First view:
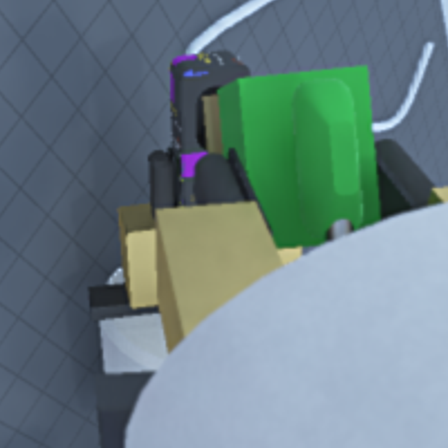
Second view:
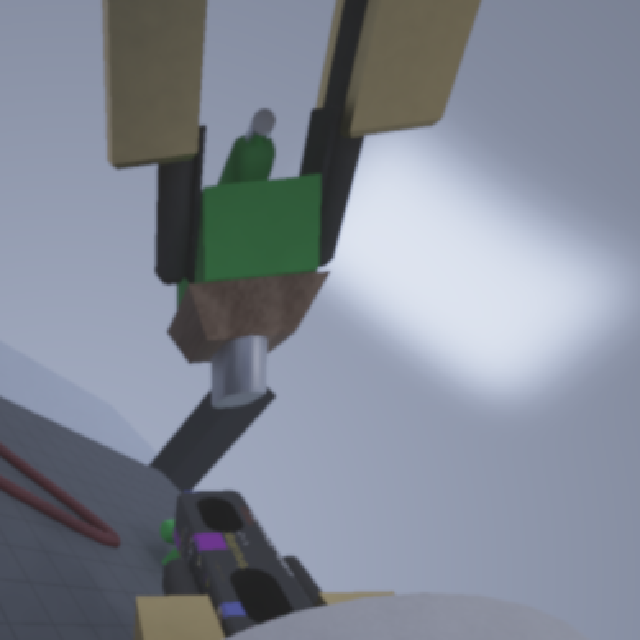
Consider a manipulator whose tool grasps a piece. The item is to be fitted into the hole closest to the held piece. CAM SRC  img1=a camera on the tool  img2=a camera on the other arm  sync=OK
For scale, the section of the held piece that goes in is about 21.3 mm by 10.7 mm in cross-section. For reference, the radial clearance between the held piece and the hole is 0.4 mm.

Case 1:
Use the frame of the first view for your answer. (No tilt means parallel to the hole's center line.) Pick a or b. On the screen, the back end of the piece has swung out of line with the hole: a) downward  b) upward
b

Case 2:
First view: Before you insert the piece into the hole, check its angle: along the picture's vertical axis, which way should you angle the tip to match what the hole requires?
Up

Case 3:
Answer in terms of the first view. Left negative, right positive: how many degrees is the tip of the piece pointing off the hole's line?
5°

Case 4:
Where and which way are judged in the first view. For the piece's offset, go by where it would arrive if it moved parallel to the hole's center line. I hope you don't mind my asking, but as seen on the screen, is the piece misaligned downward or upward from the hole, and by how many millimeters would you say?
Upward, 2.1 mm

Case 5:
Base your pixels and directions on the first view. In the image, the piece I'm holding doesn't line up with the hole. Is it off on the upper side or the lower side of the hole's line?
upper

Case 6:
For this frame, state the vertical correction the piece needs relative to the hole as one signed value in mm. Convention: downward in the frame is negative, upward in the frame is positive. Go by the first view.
-2.1 mm
